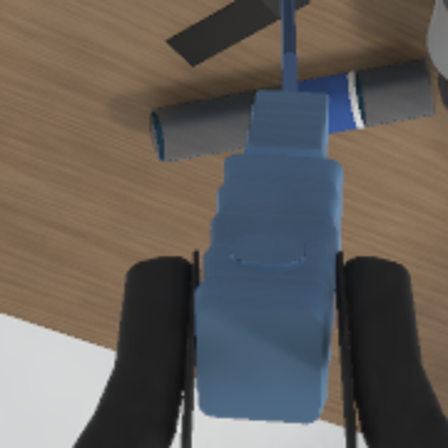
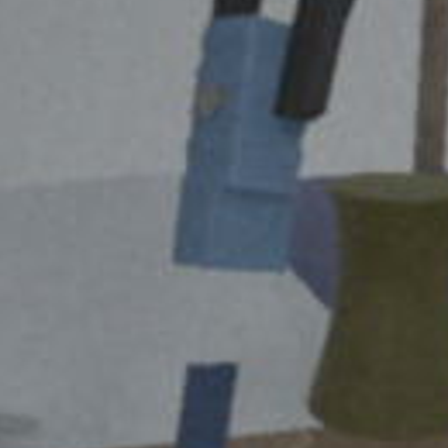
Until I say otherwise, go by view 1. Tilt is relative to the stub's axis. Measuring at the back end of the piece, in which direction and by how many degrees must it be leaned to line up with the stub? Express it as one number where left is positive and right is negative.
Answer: -6°
